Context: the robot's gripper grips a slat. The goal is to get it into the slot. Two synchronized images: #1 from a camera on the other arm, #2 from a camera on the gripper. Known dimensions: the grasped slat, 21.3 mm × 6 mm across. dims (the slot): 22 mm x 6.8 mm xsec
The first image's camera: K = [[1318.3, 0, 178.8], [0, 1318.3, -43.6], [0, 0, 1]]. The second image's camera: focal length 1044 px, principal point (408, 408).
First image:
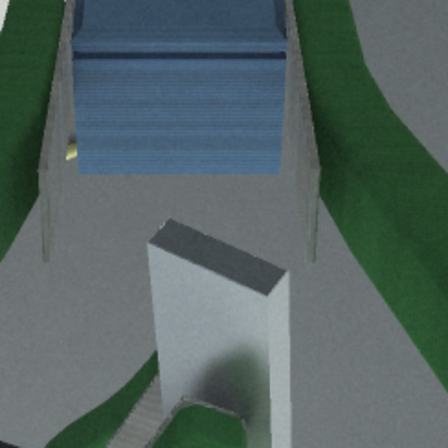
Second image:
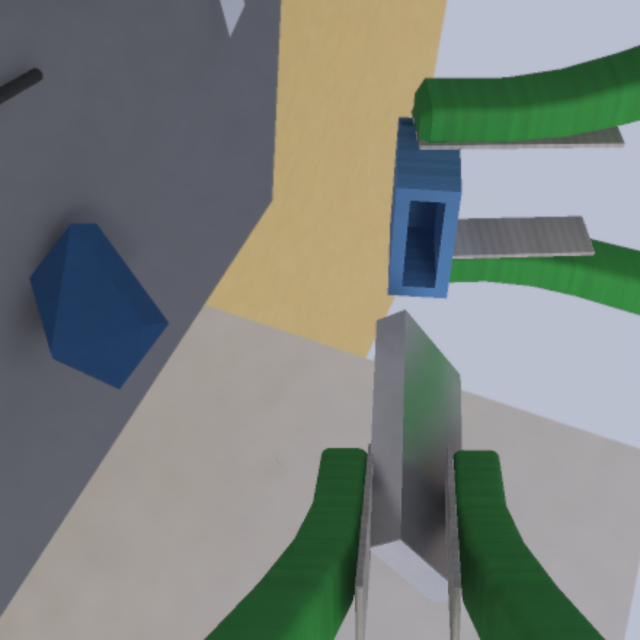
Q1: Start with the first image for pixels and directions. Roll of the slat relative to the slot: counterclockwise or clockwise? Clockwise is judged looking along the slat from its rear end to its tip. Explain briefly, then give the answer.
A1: Across its tip, its midline runs from (158, 229) to (278, 283)
Matched to the slot, that would run from (145, 258) to (287, 252)
So it's rolled about 34° counterclockwise
=> Counterclockwise
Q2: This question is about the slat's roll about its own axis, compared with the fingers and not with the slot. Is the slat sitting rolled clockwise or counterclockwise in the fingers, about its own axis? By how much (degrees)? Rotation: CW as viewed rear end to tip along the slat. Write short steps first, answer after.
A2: Across its tip, its midline runs from (158, 229) to (278, 283)
Square in the fingers, that would run from (145, 254) to (288, 256)
So it's rolled about 30° counterclockwise
=> Counterclockwise, 30°
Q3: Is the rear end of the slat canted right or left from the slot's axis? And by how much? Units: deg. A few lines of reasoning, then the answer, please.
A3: Tip at (216, 255)
30 mm back along its center line: (224, 386)
If it were straight, that would be at (213, 386)
The difference has a component of 10.3 px right
At about 6.18 px/mm, that's 10.3 / 6.18 = 1.7 mm
Its rear end leans asin(1.7 / 30) = 3° that way, so its tip points left
=> Right, 3°
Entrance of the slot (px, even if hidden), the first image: (179, 144)
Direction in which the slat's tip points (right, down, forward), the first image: [-0.06, -0.83, -0.55]
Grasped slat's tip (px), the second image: (419, 347)
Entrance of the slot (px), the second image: (423, 246)
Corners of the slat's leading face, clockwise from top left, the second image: (376, 319), (405, 308), (460, 374), (432, 383)
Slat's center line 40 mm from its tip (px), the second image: (418, 534)
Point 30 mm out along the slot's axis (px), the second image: (422, 358)
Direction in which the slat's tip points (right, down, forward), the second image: [0.01, -0.80, 0.60]
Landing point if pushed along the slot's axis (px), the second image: (420, 267)
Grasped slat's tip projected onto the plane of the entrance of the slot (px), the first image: (219, 143)
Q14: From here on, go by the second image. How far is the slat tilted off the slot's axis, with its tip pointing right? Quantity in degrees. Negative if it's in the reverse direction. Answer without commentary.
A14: 0
